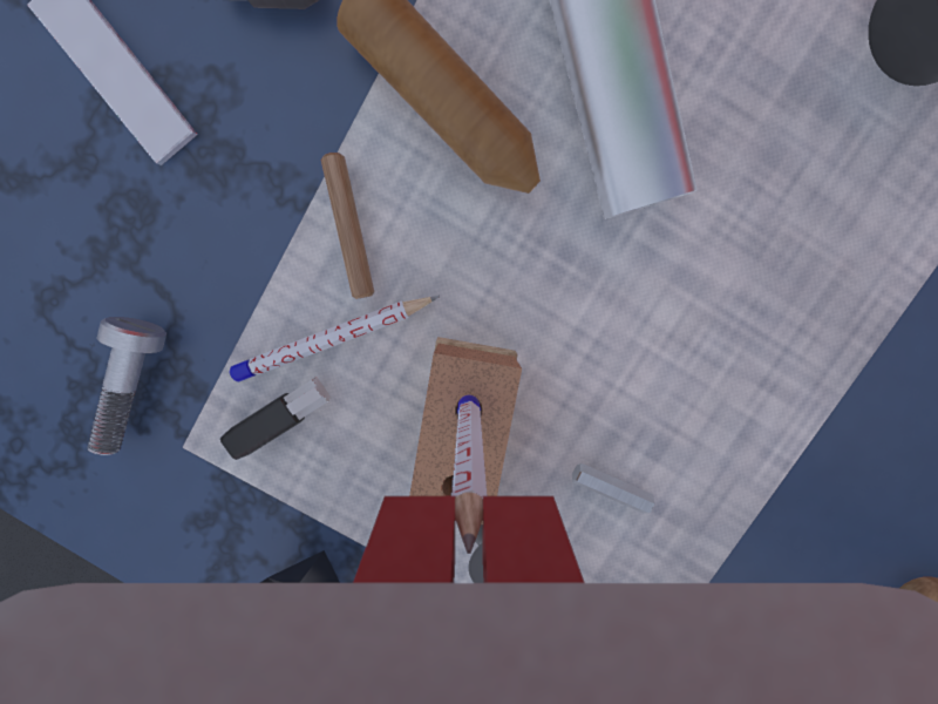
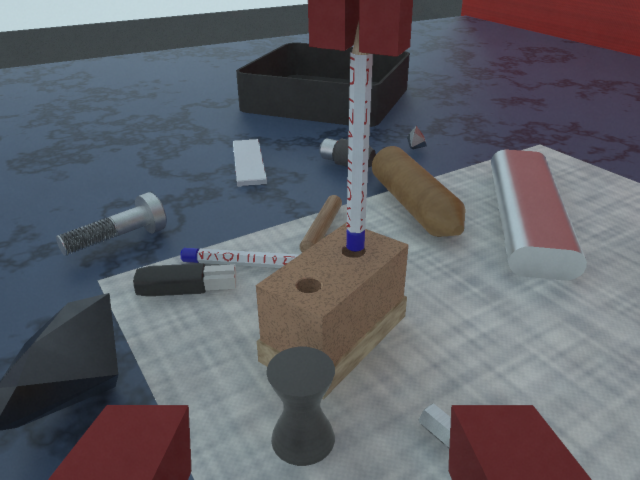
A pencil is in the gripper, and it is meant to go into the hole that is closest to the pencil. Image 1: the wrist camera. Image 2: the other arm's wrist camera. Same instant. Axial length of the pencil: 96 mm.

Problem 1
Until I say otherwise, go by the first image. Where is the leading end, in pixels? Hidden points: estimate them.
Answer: (468, 404)

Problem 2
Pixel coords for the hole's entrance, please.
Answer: (469, 410)

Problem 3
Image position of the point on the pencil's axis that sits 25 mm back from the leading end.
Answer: (468, 425)

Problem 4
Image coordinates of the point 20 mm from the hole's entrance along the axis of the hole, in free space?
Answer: (469, 426)

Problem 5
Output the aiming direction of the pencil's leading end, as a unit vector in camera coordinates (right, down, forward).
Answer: [0.00, -0.15, 0.99]

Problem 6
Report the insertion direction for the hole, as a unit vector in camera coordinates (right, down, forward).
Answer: [0.00, -0.15, 0.99]

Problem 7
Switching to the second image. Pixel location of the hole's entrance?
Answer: (353, 250)

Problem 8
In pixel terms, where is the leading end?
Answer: (355, 248)

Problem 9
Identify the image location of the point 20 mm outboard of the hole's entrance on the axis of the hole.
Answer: (354, 208)

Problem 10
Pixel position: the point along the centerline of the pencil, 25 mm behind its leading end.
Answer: (357, 195)

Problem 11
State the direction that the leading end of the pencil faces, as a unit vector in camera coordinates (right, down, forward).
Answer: [0.01, 0.85, 0.53]

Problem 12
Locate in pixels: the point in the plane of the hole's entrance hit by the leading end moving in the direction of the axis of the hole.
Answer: (355, 248)

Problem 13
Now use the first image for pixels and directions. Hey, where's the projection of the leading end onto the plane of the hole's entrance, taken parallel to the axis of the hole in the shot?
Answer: (468, 404)

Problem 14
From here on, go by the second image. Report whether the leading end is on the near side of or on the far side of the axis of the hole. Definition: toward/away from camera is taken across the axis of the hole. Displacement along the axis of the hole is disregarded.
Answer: far side

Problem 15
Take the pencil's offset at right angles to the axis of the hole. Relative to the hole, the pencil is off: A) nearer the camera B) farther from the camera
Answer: B

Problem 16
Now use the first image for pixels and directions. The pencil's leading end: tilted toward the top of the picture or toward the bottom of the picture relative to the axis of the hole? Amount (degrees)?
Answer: 0 degrees
